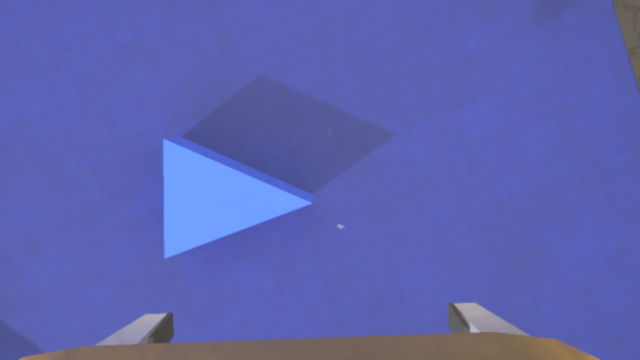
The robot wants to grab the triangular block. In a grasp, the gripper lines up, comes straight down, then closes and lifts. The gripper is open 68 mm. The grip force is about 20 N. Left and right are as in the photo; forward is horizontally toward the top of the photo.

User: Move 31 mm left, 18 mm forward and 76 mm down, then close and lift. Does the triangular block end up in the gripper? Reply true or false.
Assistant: true
